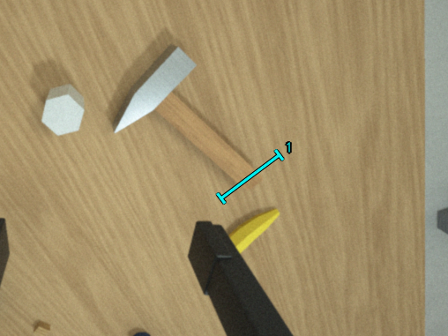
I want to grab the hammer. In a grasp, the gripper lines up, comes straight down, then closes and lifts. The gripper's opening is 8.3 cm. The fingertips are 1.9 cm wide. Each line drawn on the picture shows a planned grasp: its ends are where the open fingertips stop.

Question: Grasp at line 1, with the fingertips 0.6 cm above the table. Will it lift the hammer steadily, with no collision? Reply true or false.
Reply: false
